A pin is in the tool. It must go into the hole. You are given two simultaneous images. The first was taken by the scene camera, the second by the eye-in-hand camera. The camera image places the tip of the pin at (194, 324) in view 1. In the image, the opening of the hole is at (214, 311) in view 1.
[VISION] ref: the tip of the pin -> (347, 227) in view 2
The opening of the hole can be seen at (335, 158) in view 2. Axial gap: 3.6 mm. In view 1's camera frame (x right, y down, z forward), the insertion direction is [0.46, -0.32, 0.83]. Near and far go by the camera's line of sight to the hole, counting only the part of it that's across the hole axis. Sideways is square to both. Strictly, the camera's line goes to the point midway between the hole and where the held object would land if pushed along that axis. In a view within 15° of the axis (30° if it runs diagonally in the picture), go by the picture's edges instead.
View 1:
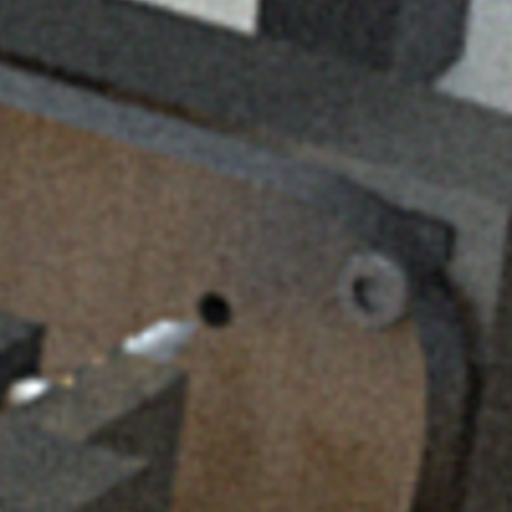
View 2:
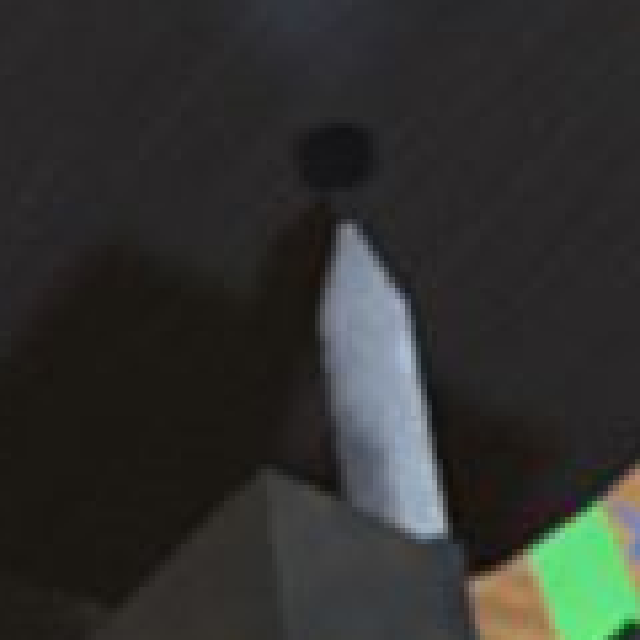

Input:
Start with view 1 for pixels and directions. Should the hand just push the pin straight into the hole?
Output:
Yes. It's lined up and straight, so push it straight in.
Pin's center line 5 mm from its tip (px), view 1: (164, 342)
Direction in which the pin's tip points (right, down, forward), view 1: [0.46, -0.32, 0.83]
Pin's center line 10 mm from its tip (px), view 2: (382, 438)
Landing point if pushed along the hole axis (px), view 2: (335, 158)
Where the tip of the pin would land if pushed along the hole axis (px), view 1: (214, 311)
